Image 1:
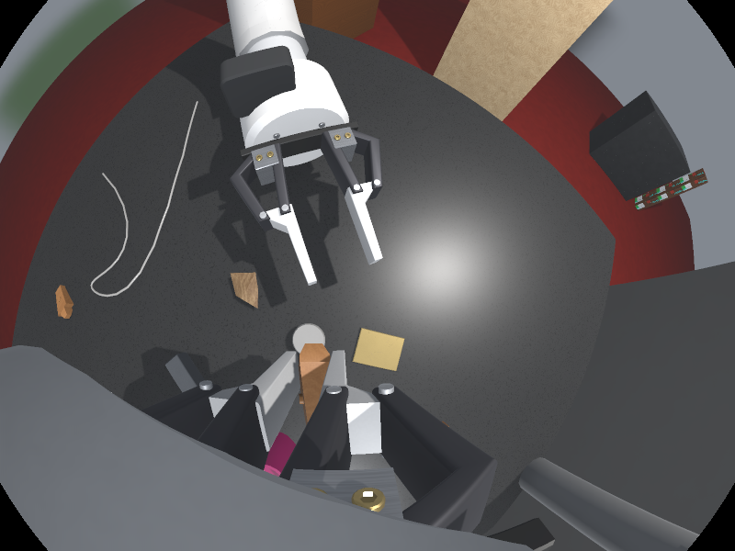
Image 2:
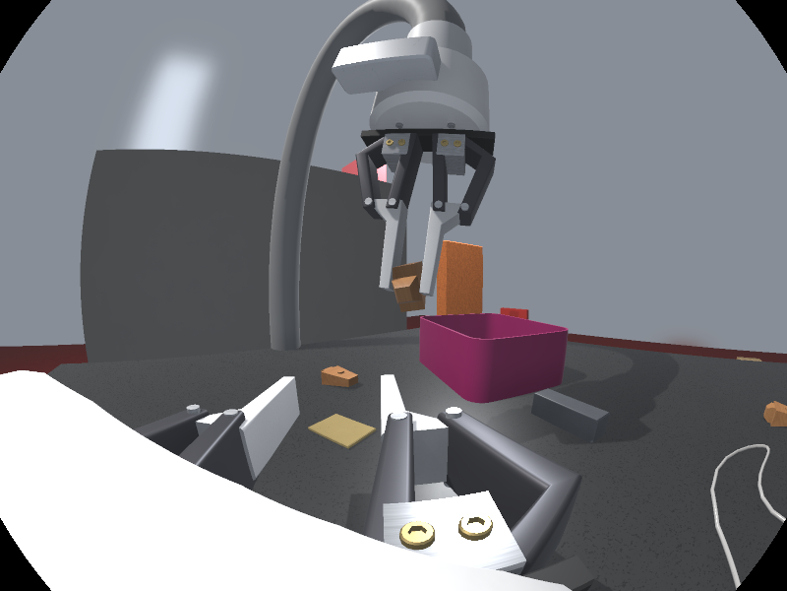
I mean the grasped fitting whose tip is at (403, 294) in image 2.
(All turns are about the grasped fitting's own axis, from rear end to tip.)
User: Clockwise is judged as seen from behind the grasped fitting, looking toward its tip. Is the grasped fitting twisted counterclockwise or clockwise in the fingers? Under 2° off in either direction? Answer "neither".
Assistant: clockwise
